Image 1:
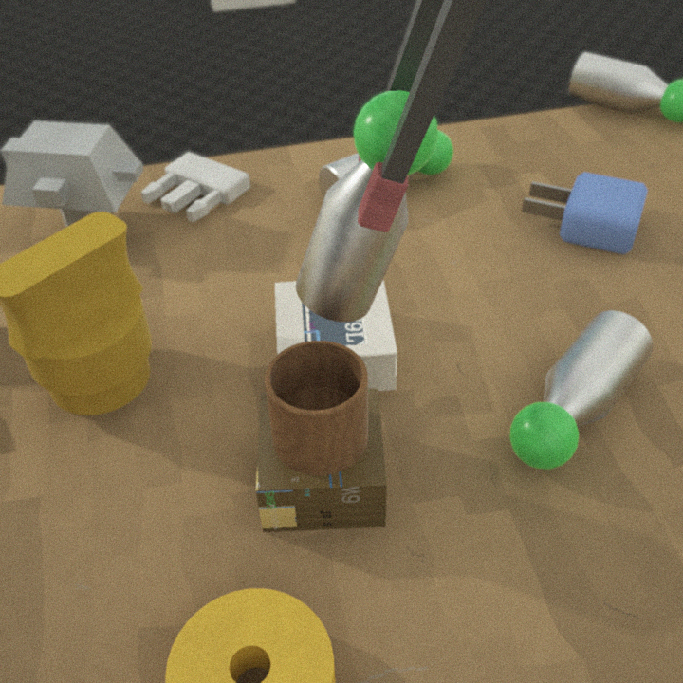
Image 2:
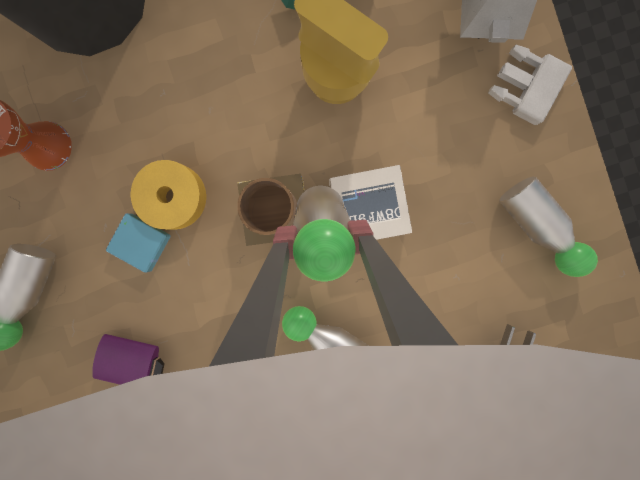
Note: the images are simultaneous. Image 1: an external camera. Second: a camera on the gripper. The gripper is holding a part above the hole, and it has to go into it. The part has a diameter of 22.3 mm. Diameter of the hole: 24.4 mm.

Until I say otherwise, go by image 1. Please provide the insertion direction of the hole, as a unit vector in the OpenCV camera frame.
[0.03, 0.71, 0.70]
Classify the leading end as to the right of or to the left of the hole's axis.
right
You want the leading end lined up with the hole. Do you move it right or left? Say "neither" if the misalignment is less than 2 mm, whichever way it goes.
left
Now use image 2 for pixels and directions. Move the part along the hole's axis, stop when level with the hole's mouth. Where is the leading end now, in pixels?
(320, 210)
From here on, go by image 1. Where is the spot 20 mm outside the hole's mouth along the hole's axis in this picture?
(312, 319)
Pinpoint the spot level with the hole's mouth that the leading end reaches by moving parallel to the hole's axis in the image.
(333, 309)
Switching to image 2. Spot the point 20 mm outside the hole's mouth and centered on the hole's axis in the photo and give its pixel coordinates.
(257, 202)
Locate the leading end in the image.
(320, 209)
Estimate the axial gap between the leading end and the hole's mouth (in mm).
5 mm
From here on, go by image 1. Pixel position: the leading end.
(333, 295)
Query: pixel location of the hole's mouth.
(316, 375)
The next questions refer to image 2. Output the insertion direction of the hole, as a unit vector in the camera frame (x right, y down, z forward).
[0.01, -0.02, 1.00]
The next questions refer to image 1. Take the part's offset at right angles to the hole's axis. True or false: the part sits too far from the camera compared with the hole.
True
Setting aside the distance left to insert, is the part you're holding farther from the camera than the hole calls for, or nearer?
Farther
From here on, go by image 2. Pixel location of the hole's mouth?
(265, 206)
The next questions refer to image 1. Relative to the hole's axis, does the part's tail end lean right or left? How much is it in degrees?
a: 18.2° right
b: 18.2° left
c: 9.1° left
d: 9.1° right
a
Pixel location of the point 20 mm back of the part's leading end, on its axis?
(354, 240)
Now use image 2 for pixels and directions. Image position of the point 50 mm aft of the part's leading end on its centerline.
(323, 247)
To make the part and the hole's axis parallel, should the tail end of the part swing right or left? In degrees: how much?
left, 1.9°
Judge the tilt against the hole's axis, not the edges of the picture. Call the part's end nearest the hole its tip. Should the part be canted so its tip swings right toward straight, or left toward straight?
Right
